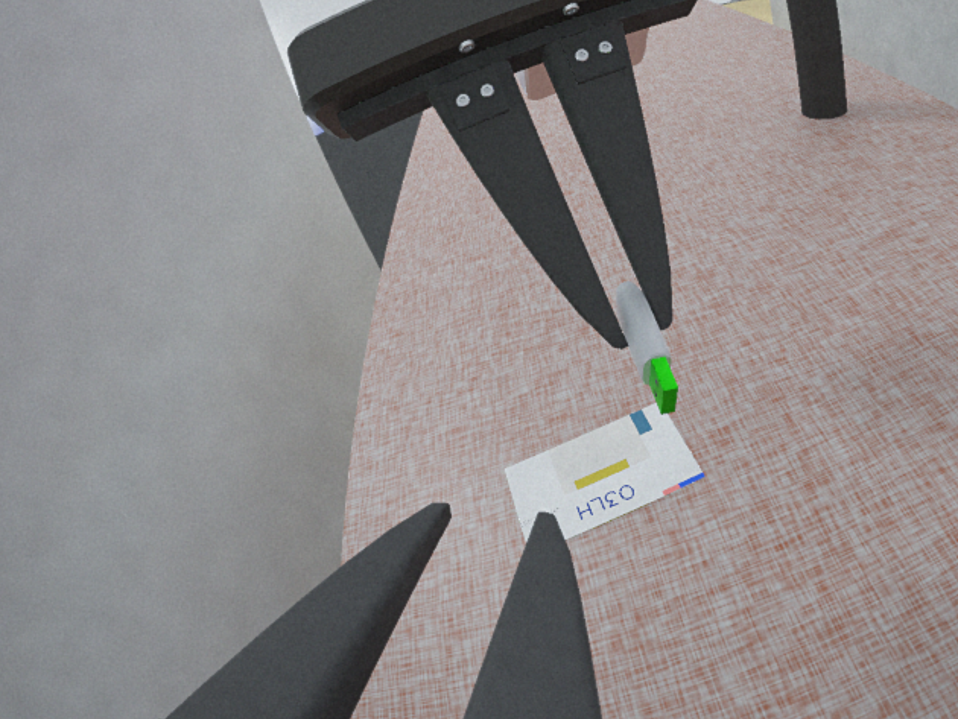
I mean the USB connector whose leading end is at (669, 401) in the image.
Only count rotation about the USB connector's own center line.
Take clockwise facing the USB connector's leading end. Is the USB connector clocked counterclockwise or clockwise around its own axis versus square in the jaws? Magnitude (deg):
Clockwise, 13 degrees
